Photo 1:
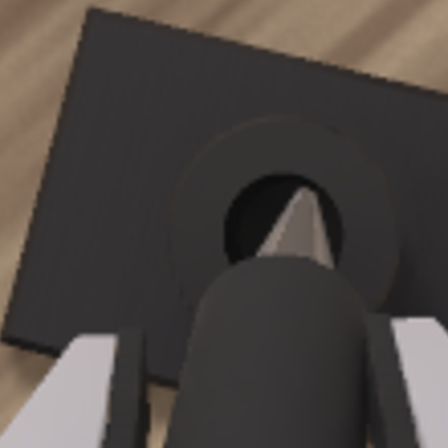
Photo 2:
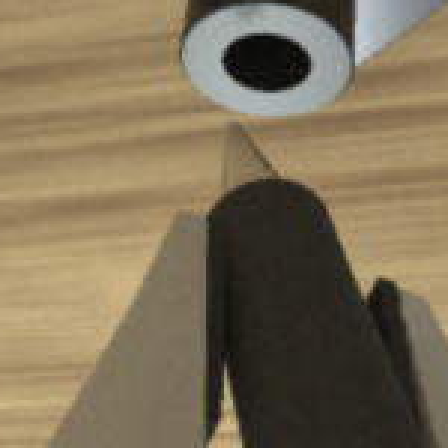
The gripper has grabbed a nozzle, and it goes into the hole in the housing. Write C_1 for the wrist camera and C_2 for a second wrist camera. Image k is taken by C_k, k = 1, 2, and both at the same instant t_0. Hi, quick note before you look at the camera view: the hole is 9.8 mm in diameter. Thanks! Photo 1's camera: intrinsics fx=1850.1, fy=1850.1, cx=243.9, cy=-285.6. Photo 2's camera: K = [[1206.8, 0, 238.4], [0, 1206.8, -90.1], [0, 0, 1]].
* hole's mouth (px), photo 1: (283, 234)
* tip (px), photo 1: (305, 198)
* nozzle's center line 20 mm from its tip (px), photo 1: (284, 333)
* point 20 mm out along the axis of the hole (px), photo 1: (270, 232)
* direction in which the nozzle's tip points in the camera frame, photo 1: [0.11, -0.20, 0.97]
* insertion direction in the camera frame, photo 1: [0.06, 0.28, 0.96]
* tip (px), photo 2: (232, 128)
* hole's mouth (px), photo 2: (266, 62)
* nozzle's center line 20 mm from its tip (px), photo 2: (265, 235)
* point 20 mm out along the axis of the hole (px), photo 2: (251, 220)
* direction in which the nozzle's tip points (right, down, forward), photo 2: [-0.15, -0.30, 0.94]
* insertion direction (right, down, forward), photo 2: [0.09, -0.66, 0.74]
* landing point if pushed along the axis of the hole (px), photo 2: (238, 70)
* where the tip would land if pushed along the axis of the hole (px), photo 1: (308, 201)
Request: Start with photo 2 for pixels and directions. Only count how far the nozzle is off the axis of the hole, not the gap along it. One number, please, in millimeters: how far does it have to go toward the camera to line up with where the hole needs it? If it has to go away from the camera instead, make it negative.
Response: +1.7 mm
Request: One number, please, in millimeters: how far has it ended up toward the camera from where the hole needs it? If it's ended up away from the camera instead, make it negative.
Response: -1.7 mm
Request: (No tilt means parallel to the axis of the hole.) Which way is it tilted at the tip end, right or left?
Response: left
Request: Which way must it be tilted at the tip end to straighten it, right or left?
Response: right
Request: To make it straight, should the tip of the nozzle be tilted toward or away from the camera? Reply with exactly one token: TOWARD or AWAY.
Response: TOWARD
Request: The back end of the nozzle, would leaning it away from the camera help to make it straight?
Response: Yes
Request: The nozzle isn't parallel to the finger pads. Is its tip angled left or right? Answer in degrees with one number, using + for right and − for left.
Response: -7
